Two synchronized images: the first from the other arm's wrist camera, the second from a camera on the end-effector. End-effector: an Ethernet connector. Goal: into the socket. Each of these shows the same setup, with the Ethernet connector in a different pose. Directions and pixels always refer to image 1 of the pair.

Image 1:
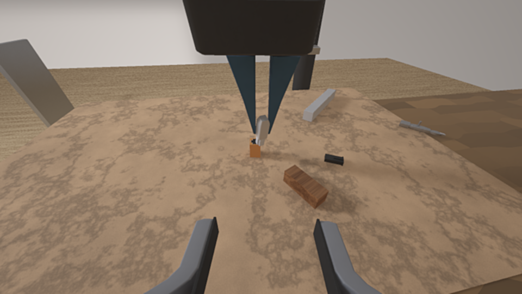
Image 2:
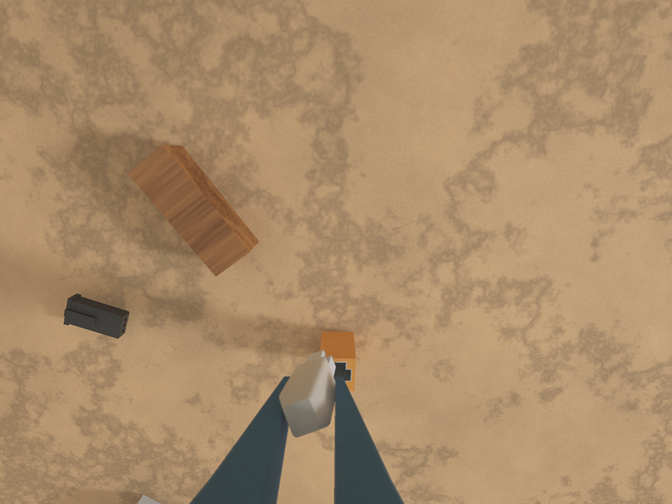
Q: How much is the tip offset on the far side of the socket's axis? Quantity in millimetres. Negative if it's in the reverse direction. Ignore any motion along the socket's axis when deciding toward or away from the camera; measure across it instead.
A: -6

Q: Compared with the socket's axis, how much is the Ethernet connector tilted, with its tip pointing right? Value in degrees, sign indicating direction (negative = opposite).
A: -5
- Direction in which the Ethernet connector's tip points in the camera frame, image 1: [-0.10, 0.59, 0.80]

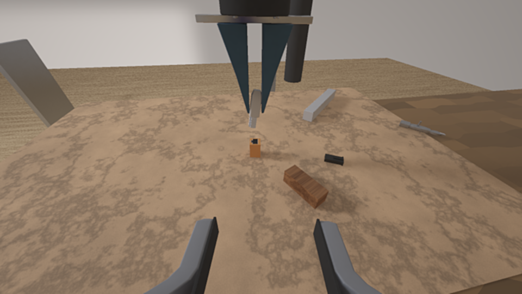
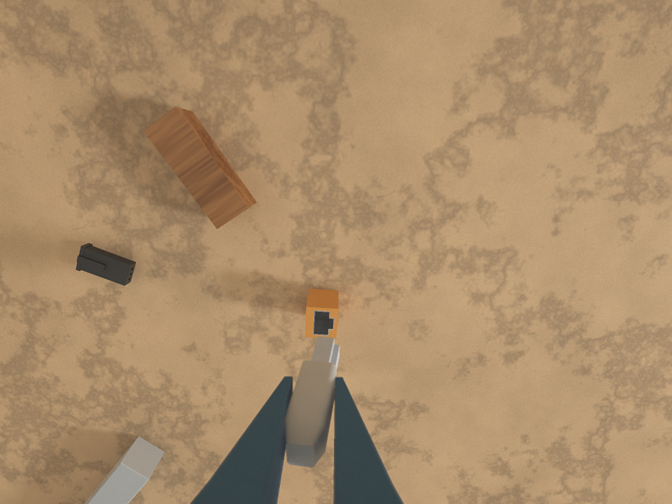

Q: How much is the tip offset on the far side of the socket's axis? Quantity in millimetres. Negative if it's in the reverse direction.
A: -2

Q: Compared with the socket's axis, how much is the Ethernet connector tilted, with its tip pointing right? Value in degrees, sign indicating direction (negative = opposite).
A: -7
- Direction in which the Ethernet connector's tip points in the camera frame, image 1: [-0.13, 0.88, 0.46]

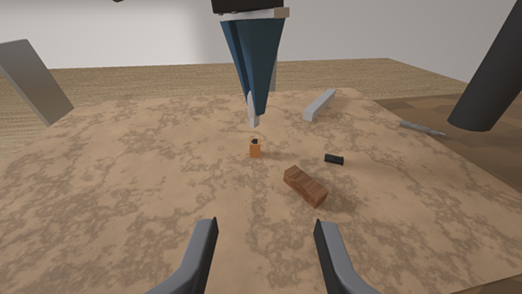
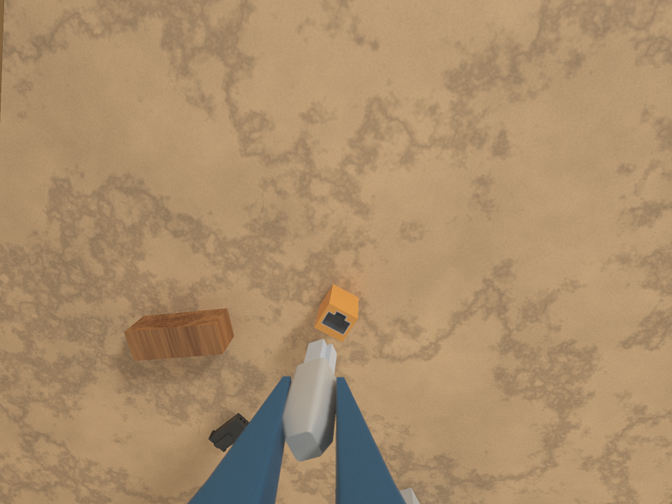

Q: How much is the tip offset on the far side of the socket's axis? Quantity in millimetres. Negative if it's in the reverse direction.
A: -4

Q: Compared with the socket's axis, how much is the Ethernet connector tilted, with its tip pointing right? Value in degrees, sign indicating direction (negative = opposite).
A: 0
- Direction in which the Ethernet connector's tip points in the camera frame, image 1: [-0.02, 0.78, 0.62]

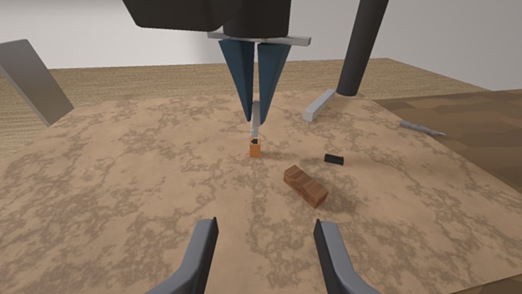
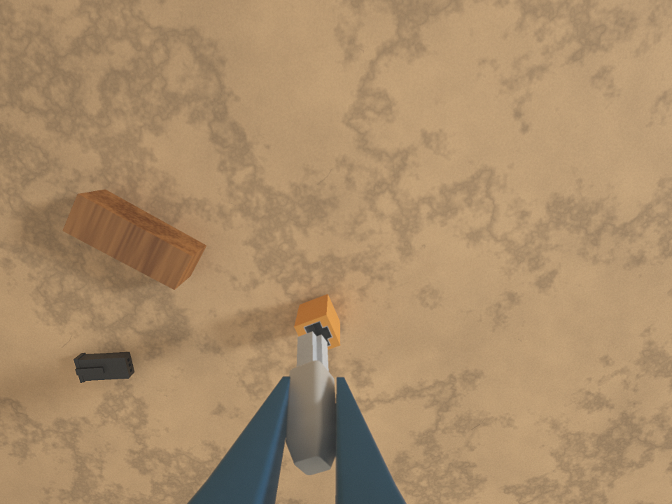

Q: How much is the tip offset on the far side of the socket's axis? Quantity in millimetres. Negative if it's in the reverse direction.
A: -4

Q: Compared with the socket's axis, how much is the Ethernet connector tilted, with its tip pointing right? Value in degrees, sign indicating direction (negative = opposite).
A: -4
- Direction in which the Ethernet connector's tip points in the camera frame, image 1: [-0.08, 0.94, 0.32]
